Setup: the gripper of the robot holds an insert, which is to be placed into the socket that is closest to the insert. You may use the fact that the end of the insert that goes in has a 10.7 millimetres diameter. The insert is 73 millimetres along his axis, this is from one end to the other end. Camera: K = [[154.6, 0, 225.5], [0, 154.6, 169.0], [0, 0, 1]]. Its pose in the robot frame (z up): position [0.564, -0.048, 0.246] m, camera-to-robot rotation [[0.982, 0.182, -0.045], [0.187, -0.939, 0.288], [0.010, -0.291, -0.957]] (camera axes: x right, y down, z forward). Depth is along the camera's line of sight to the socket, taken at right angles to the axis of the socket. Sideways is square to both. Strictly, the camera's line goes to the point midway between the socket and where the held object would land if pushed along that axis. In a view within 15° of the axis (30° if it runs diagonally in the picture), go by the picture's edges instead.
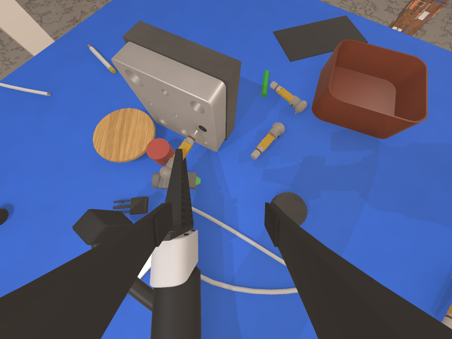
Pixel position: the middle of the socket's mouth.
(202, 128)

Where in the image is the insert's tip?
(196, 131)

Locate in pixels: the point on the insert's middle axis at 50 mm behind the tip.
(175, 162)

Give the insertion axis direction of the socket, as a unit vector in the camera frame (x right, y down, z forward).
[0.47, -0.85, 0.26]

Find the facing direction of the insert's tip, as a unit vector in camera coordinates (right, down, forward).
[0.49, -0.85, 0.20]

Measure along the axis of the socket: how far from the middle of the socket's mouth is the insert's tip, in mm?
3.1 mm

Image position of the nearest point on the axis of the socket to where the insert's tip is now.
(201, 130)

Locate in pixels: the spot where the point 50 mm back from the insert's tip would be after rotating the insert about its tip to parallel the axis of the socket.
(175, 162)

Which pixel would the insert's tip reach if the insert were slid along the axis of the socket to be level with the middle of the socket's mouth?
(197, 129)

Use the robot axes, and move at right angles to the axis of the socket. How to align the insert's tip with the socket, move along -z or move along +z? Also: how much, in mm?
Unclear from this view: somewhere between 3.0 mm +z and 13.0 mm +z. I'd look again from closer, or from another side.

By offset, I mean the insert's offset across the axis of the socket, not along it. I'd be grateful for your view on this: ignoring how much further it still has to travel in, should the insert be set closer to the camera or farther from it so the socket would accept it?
closer

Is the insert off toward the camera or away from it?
away

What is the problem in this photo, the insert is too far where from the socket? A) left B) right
A

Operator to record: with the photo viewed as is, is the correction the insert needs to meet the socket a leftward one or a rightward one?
Rightward

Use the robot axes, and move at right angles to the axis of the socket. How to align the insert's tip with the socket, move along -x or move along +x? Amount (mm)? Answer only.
+x, 8.8 mm

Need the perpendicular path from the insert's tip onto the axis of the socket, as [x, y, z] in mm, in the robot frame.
[8.8, -2.7, 8.3]

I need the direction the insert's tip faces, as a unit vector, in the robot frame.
[0.32, 0.95, 0.06]

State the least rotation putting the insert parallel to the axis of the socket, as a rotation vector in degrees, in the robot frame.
[-3, 1, 2]

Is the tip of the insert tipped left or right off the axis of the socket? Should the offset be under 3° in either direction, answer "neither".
neither

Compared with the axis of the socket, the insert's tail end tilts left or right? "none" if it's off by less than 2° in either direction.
none
